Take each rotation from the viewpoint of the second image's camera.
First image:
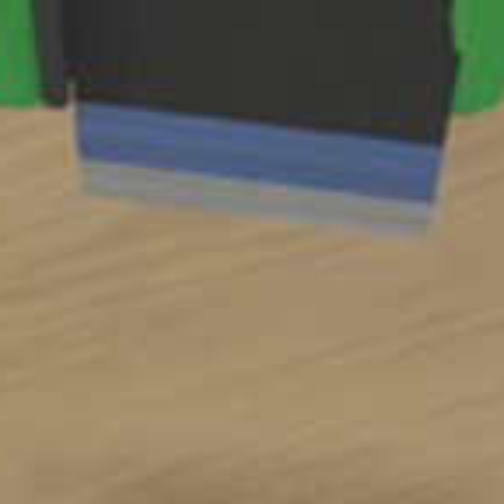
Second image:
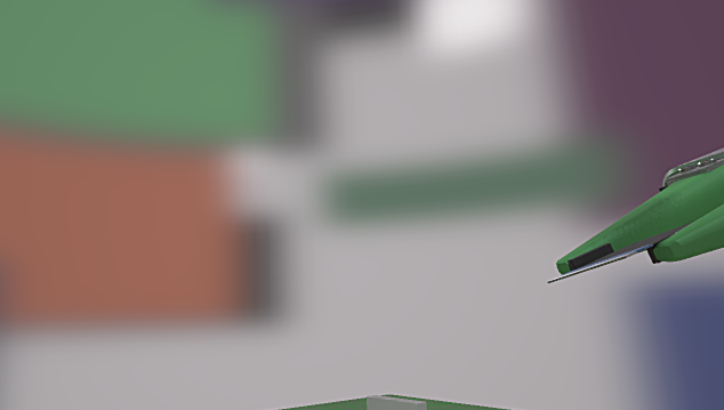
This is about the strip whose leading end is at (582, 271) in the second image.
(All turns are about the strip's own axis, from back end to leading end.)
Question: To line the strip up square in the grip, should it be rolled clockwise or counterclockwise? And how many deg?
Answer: 8 degrees clockwise
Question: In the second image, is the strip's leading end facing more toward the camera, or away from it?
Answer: toward
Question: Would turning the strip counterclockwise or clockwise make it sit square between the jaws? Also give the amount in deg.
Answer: 8 degrees clockwise
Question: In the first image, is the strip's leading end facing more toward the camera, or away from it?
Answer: away
